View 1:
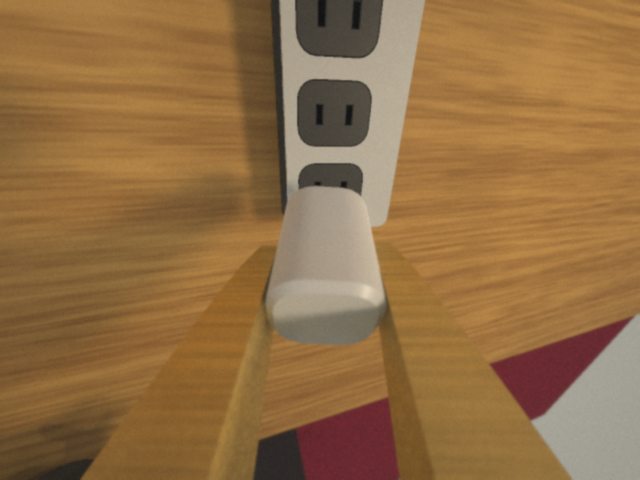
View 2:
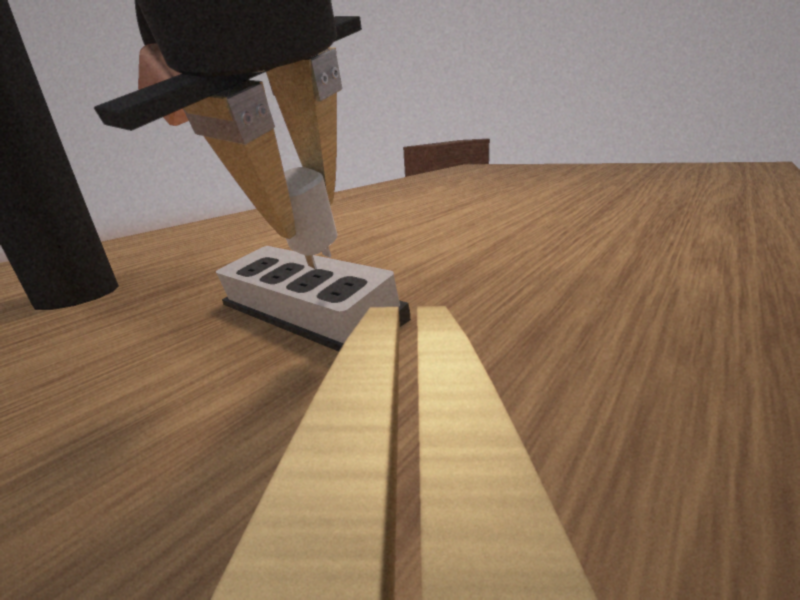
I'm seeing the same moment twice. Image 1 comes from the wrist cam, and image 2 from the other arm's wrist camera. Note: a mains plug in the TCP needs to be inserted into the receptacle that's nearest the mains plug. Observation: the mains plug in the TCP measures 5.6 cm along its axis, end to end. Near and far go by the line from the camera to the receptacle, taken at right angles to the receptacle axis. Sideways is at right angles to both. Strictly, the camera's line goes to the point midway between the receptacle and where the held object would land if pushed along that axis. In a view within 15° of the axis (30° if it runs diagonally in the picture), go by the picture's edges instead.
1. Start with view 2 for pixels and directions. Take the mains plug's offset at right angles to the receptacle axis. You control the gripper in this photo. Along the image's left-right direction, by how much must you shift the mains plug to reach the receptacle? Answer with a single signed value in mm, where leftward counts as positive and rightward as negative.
-8.4 mm
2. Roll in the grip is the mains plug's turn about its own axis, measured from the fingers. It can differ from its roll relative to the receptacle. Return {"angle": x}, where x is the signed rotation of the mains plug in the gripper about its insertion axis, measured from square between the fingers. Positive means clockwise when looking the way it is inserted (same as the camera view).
{"angle": 6}
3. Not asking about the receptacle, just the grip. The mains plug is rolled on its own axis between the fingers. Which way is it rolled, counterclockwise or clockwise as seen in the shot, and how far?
Clockwise, 6°
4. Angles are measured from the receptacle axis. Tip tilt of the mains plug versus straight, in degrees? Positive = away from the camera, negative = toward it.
+15°
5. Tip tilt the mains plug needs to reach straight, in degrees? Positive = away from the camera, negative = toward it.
-15°
